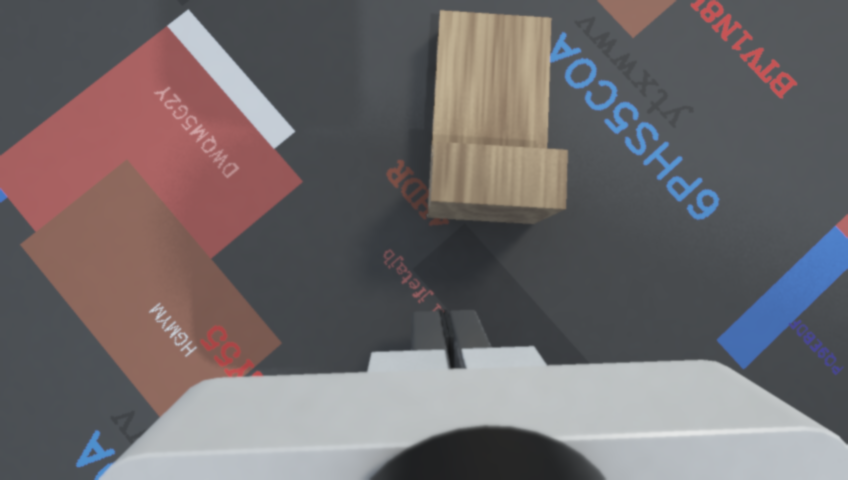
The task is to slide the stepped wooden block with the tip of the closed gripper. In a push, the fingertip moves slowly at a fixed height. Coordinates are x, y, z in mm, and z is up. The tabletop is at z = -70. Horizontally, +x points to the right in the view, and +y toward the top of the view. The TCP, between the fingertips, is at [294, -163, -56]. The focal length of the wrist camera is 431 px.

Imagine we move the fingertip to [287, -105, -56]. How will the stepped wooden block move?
It slides, and turns clockwise by about 15° (seen from above).
